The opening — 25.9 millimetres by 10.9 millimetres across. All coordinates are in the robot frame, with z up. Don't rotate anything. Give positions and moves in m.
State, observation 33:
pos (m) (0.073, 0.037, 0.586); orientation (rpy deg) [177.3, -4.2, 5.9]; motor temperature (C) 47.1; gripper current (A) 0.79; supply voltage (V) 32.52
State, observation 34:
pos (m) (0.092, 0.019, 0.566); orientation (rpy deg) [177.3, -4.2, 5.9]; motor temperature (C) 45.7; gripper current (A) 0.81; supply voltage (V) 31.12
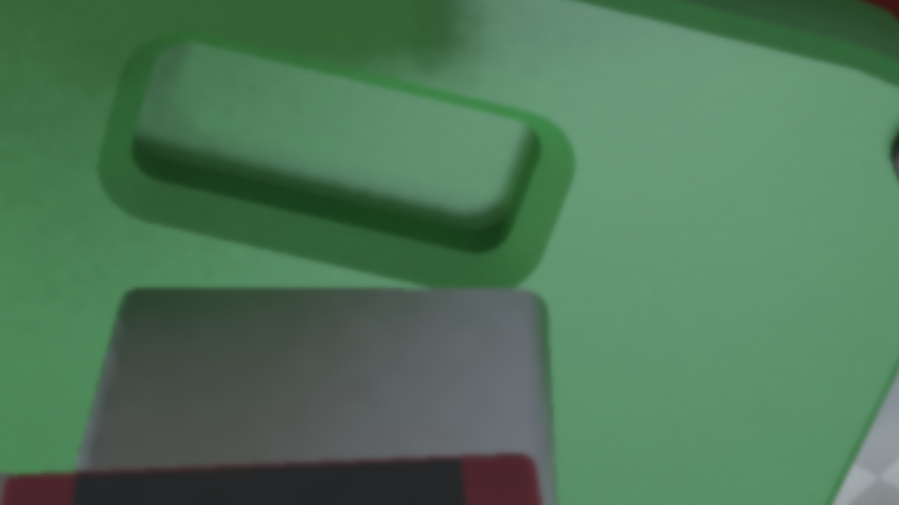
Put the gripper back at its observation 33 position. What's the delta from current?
(-0.019, 0.018, 0.020)
